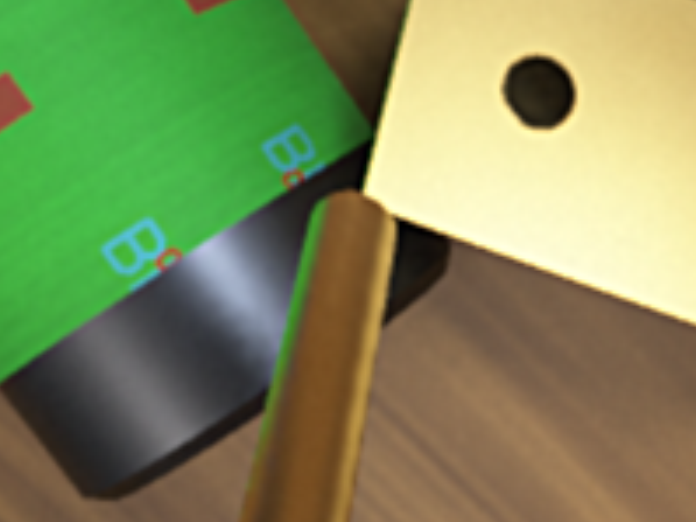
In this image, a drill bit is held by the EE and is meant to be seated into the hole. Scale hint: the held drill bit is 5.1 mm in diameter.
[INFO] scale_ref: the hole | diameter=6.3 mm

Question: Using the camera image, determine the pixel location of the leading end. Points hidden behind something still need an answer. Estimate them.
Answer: (354, 223)
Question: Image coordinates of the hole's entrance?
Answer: (538, 93)
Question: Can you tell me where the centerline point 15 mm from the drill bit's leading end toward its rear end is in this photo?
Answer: (325, 369)
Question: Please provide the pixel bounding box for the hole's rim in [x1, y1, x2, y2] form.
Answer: [503, 56, 574, 128]
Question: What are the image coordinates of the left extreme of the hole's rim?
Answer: (503, 91)
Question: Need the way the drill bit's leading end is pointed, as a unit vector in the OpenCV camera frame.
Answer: [-0.07, -0.59, 0.81]
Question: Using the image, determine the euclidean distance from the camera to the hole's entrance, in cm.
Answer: 14.2 cm
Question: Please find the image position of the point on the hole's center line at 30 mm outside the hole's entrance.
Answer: (424, 174)
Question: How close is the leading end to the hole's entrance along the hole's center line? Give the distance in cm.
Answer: 4.33 cm
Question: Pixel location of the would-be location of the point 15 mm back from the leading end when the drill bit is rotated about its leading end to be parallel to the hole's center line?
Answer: (249, 298)
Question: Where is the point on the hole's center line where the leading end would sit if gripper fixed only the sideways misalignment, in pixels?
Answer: (354, 225)
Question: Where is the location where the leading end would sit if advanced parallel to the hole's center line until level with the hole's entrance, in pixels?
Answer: (539, 91)
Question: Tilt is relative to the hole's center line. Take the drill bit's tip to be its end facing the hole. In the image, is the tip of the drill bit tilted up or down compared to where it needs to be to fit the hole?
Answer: up
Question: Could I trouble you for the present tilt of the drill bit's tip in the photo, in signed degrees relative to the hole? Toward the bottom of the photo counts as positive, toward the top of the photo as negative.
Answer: -16°
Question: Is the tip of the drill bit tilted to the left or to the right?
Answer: The tip is tilted to the left.
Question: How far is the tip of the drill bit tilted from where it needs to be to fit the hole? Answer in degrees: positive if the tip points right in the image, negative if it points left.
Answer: -13°
